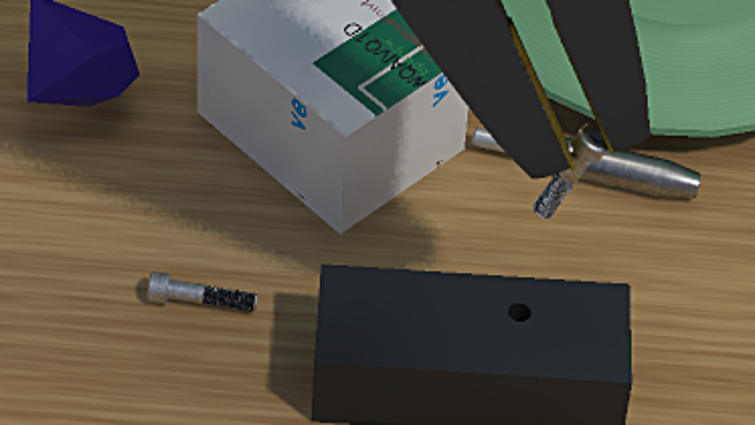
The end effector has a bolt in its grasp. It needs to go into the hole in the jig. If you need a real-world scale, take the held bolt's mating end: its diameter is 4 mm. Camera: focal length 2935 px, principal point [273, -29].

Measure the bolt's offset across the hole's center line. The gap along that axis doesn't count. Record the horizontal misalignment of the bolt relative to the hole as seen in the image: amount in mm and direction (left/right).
1.8 mm right
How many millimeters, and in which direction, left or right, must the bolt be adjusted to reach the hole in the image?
1.8 mm, left
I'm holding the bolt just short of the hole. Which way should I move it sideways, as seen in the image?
Left.
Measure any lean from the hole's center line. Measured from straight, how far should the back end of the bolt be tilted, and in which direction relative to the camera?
5°, toward the camera
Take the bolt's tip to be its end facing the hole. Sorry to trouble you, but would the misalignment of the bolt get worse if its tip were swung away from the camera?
No
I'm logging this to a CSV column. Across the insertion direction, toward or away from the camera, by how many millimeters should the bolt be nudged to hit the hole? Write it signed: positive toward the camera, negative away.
-2.0
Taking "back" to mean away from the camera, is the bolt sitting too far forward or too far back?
too far forward
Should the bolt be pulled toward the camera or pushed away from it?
pushed
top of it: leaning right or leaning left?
right
